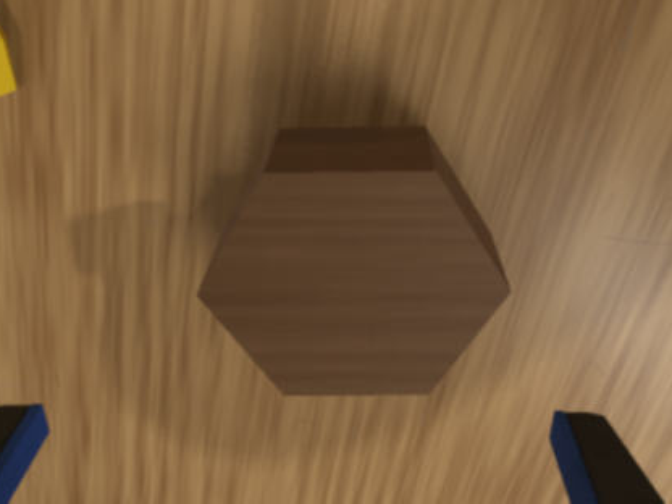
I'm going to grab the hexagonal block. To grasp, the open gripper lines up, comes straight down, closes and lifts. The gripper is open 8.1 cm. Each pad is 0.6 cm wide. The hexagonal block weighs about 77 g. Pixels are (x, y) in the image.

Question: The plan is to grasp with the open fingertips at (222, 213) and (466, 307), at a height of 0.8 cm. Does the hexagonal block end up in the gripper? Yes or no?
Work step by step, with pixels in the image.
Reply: Way in: clear.
The fingers overlap it by 2.0 cm from their tips.
Width at the pads: 7.3 cm
Once gripped, the pads press on it about 5° from head-on.
Weight: about 77 g
Center of mass: (354, 262), 0.6 cm horizontally from the middle of where it's gripped
The pads can hold that.
Answer: Yes
